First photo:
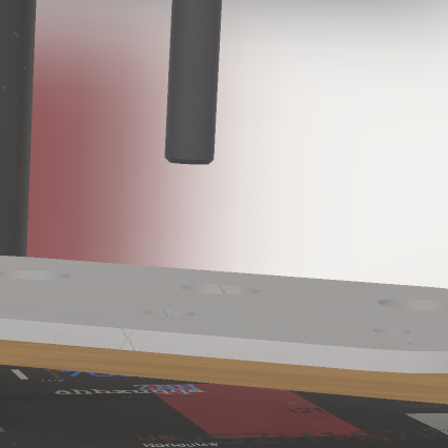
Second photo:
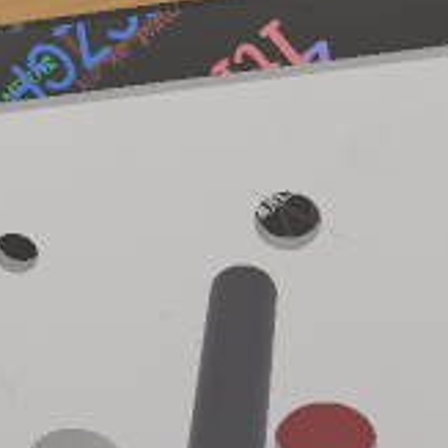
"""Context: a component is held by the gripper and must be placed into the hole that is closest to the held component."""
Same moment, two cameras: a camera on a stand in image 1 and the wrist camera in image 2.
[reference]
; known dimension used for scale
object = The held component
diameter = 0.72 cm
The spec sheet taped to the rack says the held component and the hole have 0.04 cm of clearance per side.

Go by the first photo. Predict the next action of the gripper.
Shift the component 2.0 mm to the left and 5.5 mm further from the camera. Then slide it straight in.
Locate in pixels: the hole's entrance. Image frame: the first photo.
[168, 313]
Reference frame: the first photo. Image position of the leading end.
[188, 163]
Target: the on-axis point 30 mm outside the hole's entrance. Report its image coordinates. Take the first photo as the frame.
[177, 113]
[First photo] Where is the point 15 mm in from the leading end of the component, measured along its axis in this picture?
[194, 59]
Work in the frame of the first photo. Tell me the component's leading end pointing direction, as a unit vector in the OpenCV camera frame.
[-0.05, 0.99, 0.13]
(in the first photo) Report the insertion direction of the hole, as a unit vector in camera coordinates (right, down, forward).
[-0.05, 0.99, 0.13]
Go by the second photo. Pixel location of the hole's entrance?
[287, 221]
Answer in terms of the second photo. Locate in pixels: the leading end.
[244, 290]
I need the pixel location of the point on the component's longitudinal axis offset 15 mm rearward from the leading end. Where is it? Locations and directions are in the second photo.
[235, 369]
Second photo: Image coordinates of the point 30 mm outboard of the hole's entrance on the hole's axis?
[279, 360]
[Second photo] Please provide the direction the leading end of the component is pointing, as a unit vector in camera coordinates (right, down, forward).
[0.04, -0.58, 0.81]
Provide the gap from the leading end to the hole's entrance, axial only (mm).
23.0
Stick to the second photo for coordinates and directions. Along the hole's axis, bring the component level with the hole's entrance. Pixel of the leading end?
[254, 189]
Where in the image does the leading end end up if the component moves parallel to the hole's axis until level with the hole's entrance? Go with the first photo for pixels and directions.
[181, 319]
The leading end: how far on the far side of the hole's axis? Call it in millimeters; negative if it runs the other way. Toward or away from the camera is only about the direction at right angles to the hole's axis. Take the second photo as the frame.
-4.0
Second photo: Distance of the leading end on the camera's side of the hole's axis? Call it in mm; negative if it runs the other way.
4.0
